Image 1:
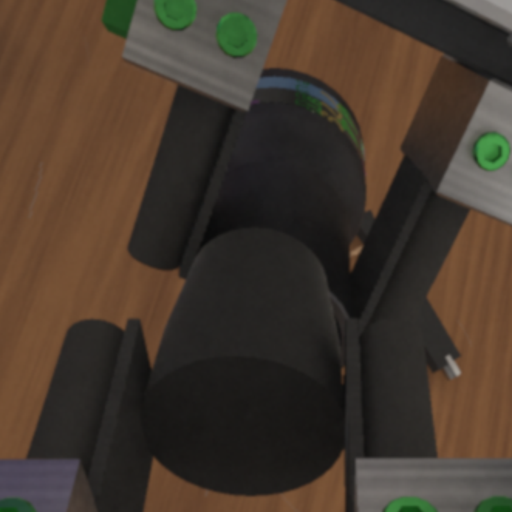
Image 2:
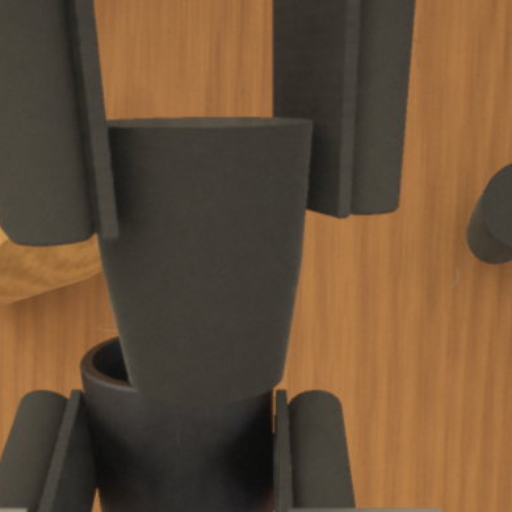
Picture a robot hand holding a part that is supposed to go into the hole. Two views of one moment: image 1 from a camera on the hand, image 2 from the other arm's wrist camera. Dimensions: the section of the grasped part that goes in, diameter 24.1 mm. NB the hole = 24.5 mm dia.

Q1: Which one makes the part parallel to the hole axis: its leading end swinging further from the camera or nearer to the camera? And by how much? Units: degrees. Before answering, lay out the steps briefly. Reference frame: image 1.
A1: Leading end at (258,286)
20 mm back along its center line: (249,379)
If it were straight, that would be at (250,380)
The difference has a component of 1.0 px nearer to the camera
At about 5.4 px/mm, that's 1.0 / 5.4 = 0.2 mm
Its back end leans asin(0.2 / 20) = 1° that way, so its leading end points further from the camera
Answer: nearer, 1°
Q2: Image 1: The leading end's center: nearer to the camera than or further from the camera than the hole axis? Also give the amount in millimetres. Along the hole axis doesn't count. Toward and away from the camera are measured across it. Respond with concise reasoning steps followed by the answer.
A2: Image 1: leading end at (258,286), hole at (265,340)
Image 2: leading end at (206,373), hole at (177,354)
Let g be the gap along the axis, d the offset away from image 1's camera, and s the offset to the right in image 1
s ≈ -1.6 mm
In image 1 it looks -7.9 mm out along the axis: 0.67 g + 0.75 d + 0.01 s = -7.9
In image 2 it looks -2.7 mm out along the axis: 0.95 g + 0.32 d - 0.06 s = -2.7
Solving: g = 0.9 mm, d = -11.3 mm
Answer: nearer, 11.3 mm
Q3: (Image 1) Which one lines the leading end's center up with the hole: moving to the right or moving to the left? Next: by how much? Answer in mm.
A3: right, 1.6 mm
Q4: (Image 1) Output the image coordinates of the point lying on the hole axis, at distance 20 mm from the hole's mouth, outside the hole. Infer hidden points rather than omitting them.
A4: (258,433)
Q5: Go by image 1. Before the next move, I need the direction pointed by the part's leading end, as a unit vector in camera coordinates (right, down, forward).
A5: [0.00, -0.74, 0.67]
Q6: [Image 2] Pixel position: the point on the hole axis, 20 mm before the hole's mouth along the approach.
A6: (166,208)
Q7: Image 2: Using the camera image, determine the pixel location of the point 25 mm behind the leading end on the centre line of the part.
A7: (198,166)
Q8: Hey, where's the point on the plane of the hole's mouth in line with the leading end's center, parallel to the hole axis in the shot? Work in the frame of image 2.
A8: (207,379)
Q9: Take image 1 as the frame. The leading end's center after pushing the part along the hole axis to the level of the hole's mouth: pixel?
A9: (259,282)
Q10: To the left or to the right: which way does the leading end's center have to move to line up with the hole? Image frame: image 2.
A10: left
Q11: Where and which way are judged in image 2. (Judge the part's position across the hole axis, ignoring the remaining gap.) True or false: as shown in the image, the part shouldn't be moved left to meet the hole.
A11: False
